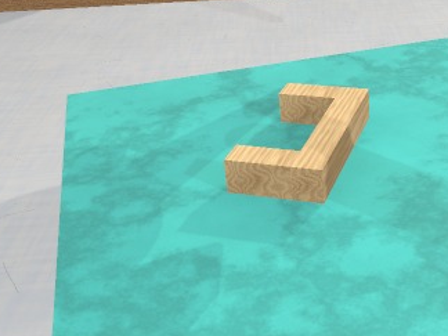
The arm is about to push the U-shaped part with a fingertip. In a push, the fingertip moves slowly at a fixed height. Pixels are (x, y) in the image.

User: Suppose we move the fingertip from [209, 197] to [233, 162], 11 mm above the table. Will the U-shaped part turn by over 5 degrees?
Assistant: Yes.
